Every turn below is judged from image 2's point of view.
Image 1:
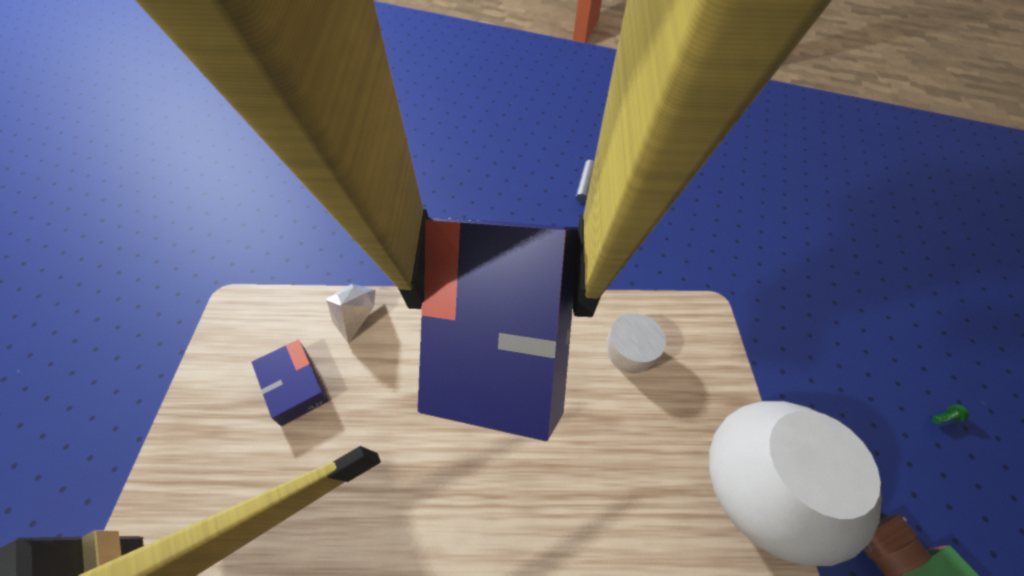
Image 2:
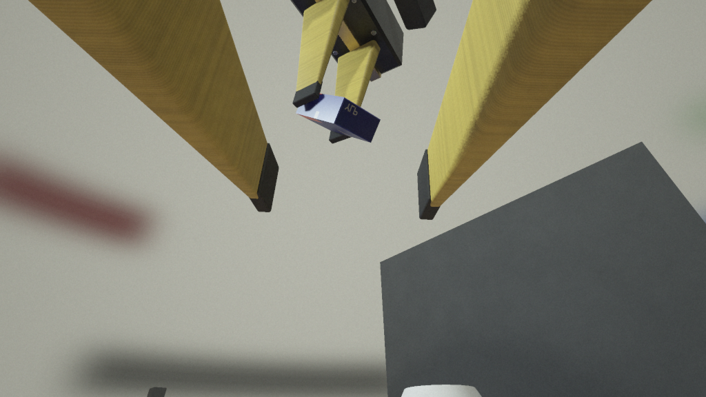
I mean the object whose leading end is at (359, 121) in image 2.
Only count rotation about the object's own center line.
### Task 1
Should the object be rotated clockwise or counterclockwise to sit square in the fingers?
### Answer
Clockwise
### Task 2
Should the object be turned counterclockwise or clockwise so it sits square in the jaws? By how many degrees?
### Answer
17 degrees clockwise
